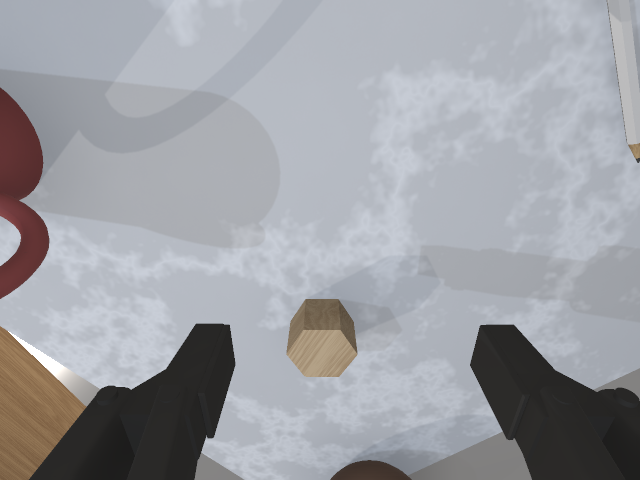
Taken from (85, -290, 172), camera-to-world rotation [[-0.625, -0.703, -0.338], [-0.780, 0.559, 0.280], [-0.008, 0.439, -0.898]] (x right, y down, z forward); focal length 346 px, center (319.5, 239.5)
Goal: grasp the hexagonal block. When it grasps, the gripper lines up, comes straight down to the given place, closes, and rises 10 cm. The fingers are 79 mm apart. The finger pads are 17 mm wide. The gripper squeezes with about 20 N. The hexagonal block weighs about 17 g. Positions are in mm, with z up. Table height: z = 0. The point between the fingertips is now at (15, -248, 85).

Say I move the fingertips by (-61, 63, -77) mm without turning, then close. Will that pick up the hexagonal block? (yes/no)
no

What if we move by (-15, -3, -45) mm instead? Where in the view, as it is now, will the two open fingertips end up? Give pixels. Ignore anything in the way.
(283, 291) and (456, 291)

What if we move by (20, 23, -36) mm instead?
(180, 280) and (368, 280)

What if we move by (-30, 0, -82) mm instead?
(304, 274) and (442, 274)

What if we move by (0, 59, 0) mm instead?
(122, 418) and (332, 419)
